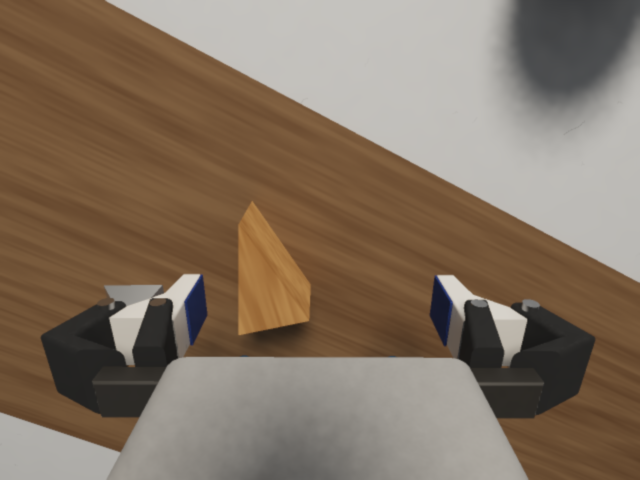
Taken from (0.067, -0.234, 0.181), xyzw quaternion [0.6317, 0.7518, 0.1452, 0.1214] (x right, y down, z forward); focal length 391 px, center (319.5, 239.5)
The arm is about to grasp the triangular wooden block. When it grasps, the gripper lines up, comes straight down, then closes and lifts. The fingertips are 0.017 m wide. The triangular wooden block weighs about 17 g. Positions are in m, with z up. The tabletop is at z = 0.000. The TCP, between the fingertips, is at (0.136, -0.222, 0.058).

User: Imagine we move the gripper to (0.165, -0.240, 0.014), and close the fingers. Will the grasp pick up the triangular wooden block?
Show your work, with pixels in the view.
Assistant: Open fingertips: (188, 294) and (355, 295)
Their height above the table: 0.014 m
Way in: clear.
The fingers overlap it by 0.020 m from their tips.
Width at the pads: 0.031 m
Once gripped, the pads press on it head-on.
Weight: about 17 g
Center of mass: (267, 278), 0.012 m horizontally from the middle of where it's gripped
The pads can hold that.
Answer: Yes.

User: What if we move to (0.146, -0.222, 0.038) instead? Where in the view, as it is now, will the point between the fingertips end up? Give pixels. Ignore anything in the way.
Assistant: (314, 291)
